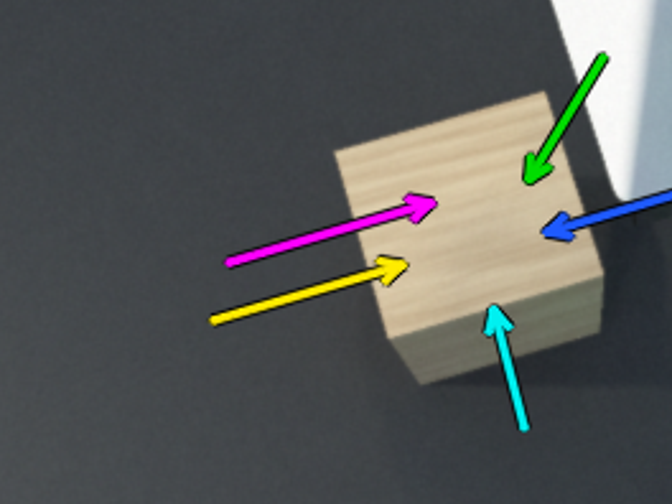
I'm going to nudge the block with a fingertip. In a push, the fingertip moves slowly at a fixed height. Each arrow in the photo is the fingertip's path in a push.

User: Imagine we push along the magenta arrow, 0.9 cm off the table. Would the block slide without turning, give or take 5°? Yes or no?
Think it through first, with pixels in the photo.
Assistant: The push goes from [229, 262] to [431, 203].
In the photo, it goes mostly right.
The center of mass is at [478, 249]. Projected to the push's height, it's at [482, 267].
The push's line passes above the center of mass.
Pushing right, above the center of mass, turns it clockwise.
Answer: No
